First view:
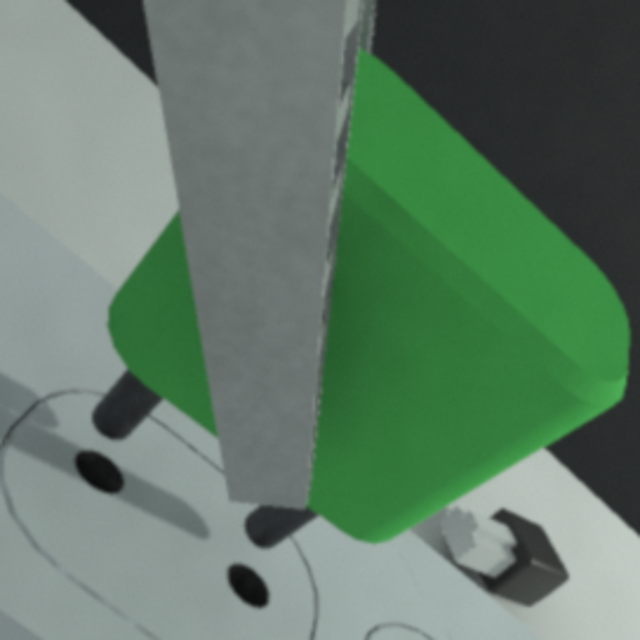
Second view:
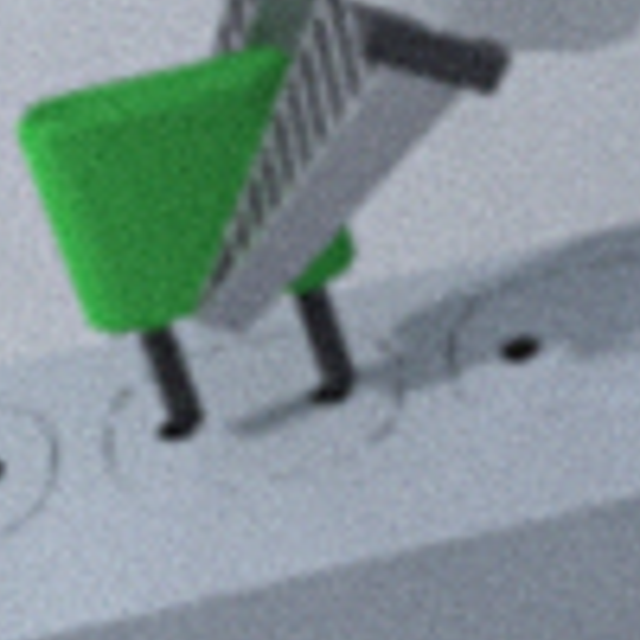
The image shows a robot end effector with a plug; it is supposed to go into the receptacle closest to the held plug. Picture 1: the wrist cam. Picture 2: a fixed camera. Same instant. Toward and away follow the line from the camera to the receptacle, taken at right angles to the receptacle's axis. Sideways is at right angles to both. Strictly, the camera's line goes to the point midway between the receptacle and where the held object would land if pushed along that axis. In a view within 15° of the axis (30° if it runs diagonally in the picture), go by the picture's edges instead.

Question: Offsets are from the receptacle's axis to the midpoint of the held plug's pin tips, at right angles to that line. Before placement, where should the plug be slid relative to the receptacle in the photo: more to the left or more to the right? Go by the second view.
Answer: It should be slid more to the left.
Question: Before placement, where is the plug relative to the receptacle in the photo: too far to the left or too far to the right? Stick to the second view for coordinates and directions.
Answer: It's too far to the right.
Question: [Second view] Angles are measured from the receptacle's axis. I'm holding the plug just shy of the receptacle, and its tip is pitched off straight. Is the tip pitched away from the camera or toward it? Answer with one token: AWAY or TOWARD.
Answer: TOWARD
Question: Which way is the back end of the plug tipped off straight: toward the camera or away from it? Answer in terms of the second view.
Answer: The back end is tipped away from the camera.
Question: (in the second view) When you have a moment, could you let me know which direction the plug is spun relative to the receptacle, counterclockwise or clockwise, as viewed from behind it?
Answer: Counterclockwise
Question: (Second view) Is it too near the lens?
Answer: Yes
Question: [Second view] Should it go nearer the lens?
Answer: No
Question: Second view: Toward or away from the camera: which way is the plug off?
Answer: Toward the camera
